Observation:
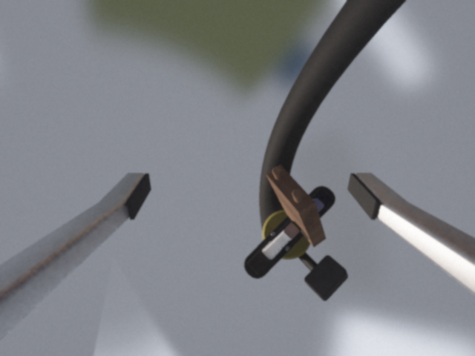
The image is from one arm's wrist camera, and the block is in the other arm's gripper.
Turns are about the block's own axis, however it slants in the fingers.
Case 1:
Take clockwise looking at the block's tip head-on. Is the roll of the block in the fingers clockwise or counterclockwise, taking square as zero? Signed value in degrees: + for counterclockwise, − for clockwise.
-10
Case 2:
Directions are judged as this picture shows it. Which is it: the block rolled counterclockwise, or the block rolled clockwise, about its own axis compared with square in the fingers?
clockwise
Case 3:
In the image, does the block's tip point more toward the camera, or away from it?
toward
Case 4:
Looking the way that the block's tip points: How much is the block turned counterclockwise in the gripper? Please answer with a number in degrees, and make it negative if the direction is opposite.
+10
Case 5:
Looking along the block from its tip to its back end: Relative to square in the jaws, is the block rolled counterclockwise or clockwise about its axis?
clockwise
